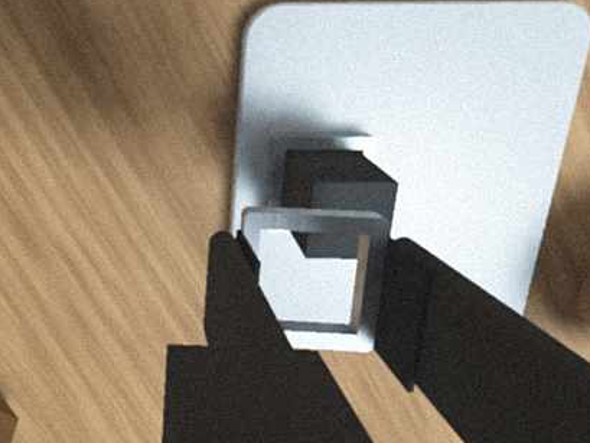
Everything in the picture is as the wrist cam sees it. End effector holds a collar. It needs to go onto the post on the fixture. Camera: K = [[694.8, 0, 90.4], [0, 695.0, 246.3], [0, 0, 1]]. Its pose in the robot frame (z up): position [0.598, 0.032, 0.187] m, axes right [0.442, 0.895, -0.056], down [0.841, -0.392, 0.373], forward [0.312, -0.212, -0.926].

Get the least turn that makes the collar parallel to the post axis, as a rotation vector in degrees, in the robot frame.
[1, 8, 0]

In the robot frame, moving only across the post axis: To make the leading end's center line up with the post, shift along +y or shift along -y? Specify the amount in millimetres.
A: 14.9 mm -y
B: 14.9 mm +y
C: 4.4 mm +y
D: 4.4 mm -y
B

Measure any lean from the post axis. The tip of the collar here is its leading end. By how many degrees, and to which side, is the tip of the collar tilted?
3° to the right

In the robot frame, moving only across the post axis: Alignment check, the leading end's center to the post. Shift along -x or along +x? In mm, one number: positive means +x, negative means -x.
4.3

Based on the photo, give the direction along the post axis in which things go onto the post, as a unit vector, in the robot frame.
[0.00, 0.00, -1.00]

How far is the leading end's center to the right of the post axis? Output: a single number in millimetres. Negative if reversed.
-15.3

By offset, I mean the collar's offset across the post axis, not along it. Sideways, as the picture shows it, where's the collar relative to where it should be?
Too far left

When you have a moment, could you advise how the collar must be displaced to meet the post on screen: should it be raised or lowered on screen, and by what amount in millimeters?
Raised, 2.7 mm

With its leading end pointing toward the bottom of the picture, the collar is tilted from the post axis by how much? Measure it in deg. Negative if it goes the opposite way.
8

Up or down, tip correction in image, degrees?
Up 8°

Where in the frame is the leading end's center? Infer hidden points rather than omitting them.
(303, 273)

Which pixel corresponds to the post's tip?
(351, 221)

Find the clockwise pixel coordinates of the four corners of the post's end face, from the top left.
(314, 182), (399, 182), (386, 259), (305, 258)

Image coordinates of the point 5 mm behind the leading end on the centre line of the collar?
(308, 281)

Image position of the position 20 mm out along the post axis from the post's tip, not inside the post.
(381, 256)

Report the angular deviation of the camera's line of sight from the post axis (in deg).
26

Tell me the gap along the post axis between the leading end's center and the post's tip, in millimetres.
22.9

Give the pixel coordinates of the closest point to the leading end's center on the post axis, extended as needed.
(386, 262)

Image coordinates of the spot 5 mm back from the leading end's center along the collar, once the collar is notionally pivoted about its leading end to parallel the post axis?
(309, 284)

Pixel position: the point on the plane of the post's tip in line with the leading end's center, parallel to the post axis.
(280, 231)

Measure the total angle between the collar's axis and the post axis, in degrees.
8
